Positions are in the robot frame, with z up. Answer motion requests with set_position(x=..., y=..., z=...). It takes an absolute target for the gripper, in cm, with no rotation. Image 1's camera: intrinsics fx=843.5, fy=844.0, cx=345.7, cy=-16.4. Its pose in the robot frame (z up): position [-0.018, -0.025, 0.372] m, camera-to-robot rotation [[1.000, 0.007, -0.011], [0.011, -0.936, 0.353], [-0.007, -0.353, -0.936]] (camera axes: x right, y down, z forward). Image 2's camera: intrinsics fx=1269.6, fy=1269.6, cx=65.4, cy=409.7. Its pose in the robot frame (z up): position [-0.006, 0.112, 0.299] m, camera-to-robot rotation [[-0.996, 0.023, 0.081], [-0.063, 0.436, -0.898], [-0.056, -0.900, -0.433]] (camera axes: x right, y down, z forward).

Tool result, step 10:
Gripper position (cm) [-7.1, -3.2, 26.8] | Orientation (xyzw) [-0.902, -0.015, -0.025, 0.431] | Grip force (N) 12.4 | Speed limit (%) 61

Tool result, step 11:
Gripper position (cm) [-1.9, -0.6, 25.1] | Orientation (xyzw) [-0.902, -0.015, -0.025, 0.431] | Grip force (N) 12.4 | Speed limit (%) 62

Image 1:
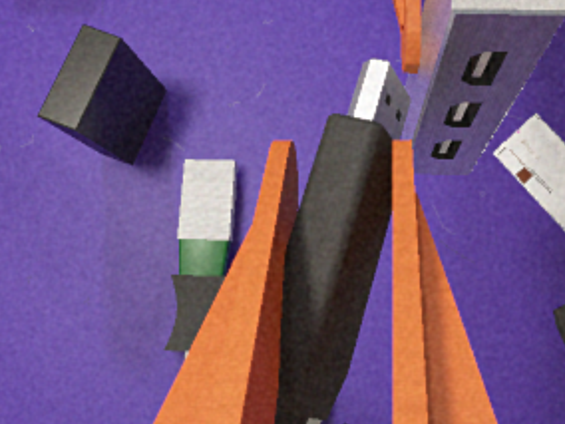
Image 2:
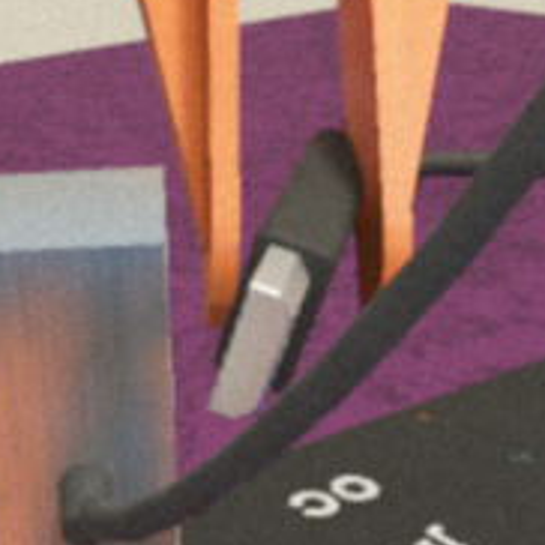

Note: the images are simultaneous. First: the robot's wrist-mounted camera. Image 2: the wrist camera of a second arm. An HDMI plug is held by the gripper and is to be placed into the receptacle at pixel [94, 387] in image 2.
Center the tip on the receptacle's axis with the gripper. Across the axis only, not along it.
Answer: set_position(x=-0.5, y=-0.6, z=24.9)
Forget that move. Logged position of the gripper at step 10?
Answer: [-7.1, -3.2, 26.8]
